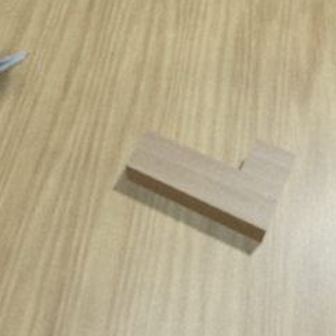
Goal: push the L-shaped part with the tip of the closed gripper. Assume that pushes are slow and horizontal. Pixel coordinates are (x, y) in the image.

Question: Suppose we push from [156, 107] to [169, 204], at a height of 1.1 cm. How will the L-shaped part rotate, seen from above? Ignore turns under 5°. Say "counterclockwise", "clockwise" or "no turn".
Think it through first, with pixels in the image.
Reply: In the image, it goes mostly down.
The center of mass is at [216, 181].
The push's line passes left of the center of mass.
Pushing down, left of the center of mass, turns it counterclockwise.
Answer: counterclockwise
